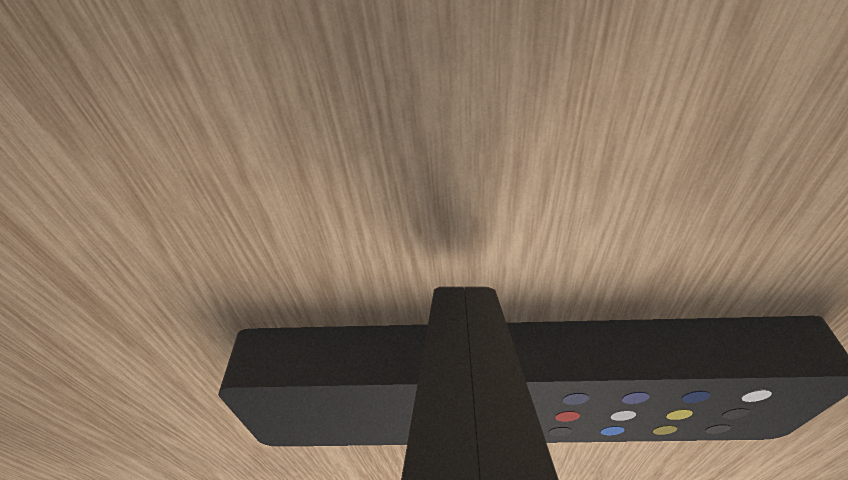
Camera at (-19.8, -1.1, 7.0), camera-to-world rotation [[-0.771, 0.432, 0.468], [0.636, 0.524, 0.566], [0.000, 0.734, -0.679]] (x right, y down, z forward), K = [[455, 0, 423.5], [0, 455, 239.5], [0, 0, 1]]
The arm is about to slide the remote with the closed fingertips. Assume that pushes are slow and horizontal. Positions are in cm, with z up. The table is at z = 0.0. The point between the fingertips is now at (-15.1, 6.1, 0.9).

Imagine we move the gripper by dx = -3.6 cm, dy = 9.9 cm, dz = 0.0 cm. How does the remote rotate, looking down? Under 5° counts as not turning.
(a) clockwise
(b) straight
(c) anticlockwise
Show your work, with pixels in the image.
The push goes from (462, 296) to (739, 395).
In the image, it goes mostly right.
The center of mass is at (521, 387).
The push's line passes above the center of mass.
Pushing right, above the center of mass, turns it clockwise.
Answer: a

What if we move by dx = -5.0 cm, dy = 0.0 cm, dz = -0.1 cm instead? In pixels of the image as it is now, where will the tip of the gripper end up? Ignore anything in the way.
(686, 189)
